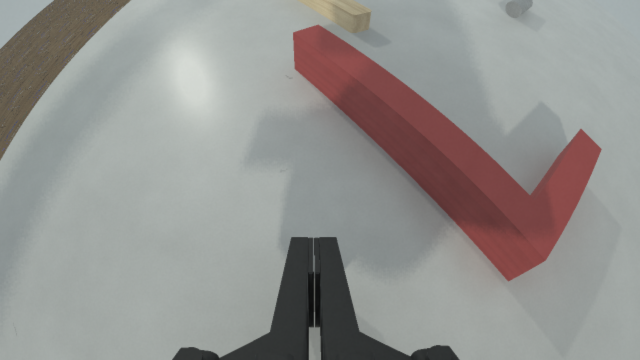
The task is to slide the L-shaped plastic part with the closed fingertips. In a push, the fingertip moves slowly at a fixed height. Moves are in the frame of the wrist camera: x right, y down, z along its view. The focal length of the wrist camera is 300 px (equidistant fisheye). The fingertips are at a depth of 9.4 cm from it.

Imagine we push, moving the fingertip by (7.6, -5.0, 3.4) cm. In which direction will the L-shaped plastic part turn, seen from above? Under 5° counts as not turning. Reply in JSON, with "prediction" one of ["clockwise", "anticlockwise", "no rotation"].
{"prediction": "no rotation"}
